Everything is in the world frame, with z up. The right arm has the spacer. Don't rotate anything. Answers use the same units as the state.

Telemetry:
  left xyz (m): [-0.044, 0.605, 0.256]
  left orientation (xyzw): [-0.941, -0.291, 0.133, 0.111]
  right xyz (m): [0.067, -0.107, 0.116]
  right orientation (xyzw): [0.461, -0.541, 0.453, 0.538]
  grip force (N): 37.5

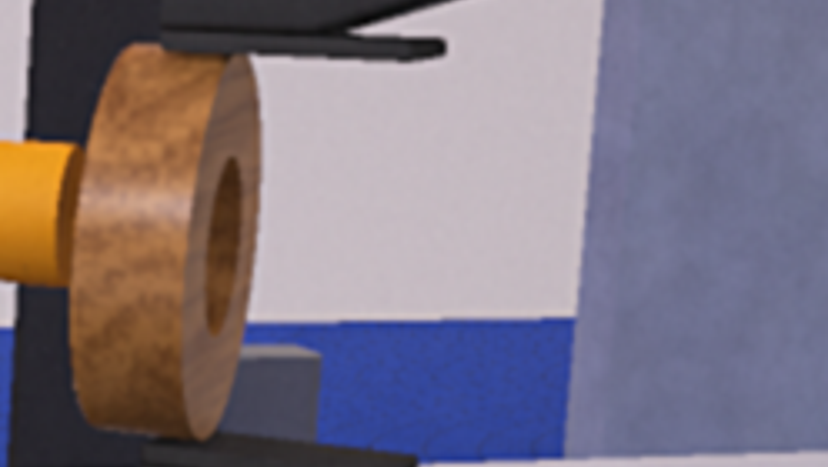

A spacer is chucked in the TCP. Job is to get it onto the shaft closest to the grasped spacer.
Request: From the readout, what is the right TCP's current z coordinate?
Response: 0.116 m
